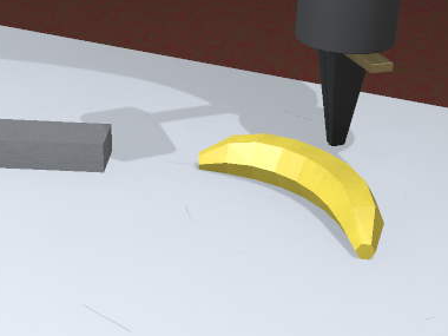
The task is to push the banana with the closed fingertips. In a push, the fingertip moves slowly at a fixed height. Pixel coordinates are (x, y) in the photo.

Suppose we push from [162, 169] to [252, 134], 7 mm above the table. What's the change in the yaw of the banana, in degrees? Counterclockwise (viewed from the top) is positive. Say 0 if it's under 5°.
-26
